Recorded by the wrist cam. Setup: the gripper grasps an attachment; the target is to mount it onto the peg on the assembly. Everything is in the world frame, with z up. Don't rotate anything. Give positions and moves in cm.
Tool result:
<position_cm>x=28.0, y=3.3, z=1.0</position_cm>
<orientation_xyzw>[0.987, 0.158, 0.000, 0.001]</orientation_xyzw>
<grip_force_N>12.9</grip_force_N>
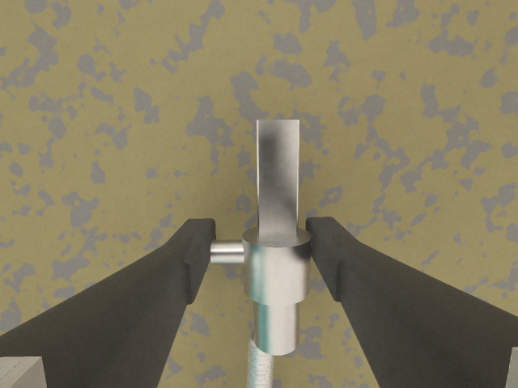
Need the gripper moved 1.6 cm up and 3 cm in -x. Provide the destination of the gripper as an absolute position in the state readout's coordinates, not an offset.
x=25.0, y=3.3, z=2.6
